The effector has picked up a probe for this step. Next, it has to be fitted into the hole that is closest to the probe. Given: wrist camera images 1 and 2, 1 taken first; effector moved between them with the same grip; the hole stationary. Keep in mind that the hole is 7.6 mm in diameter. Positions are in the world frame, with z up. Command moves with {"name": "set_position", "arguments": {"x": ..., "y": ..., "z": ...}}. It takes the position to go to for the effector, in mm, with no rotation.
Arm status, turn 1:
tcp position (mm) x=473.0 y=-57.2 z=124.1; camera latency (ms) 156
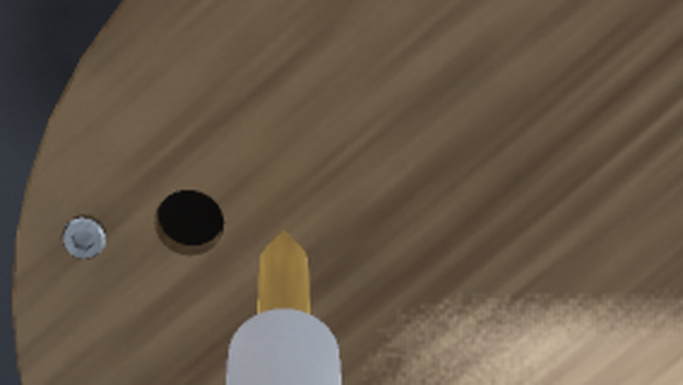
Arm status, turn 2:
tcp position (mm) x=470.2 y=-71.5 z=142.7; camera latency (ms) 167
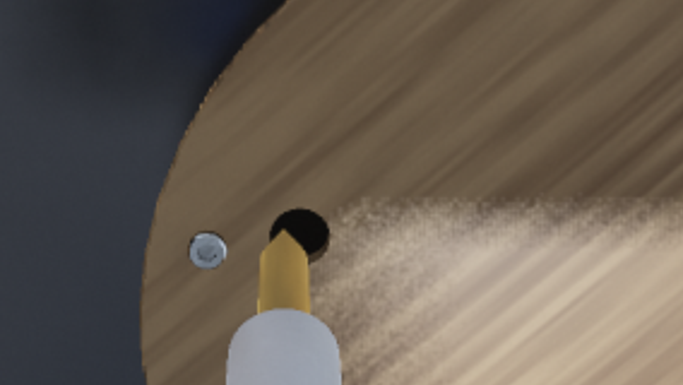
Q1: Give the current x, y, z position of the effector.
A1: x=470.2 y=-71.5 z=142.7

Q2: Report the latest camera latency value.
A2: 167 ms
